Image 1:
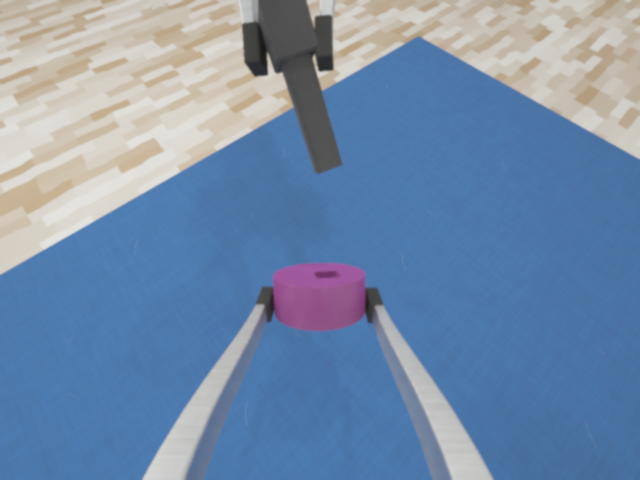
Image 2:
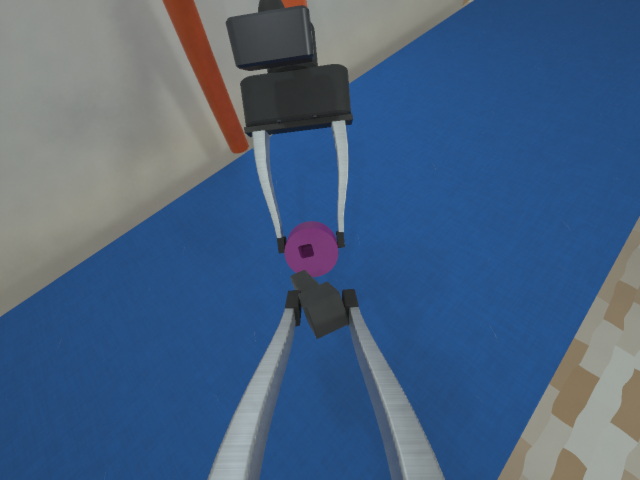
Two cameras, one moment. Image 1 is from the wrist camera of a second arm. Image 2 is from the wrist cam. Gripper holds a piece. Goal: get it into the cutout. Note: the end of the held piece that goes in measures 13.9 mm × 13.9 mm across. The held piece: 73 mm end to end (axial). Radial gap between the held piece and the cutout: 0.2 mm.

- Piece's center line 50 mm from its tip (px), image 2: (317, 301)
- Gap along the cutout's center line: 59.1 mm
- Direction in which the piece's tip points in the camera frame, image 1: [0.31, 0.88, 0.36]
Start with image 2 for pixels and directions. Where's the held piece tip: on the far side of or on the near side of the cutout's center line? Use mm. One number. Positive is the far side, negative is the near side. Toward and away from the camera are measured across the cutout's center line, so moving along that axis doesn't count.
-0.7
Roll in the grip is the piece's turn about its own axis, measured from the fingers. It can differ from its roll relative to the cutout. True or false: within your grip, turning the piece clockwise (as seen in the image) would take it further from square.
False
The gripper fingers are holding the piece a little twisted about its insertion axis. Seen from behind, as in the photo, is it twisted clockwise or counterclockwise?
Counterclockwise
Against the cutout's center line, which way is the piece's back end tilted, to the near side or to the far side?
Near side
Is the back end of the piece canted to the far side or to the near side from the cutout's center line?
Near side
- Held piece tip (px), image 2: (300, 280)
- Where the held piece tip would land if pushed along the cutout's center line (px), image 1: (330, 274)
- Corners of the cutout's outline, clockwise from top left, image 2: (297, 246), (311, 243), (314, 255), (301, 258)
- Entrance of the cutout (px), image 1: (327, 274)
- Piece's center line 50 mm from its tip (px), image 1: (296, 63)
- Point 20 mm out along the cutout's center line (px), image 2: (305, 259)
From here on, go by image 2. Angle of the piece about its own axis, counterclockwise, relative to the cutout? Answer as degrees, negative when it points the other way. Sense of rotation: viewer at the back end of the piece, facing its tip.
4
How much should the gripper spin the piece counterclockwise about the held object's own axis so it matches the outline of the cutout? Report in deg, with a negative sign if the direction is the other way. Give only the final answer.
-4
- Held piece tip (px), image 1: (328, 168)
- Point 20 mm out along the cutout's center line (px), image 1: (326, 240)
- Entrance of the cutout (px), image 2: (306, 251)
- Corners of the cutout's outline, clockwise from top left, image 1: (314, 271), (337, 270), (341, 277), (316, 278)
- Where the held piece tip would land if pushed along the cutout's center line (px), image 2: (304, 250)
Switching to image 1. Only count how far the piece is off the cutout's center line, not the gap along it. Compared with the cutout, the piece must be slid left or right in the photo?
Left
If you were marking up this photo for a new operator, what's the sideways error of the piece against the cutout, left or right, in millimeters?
Right, 1.7 mm
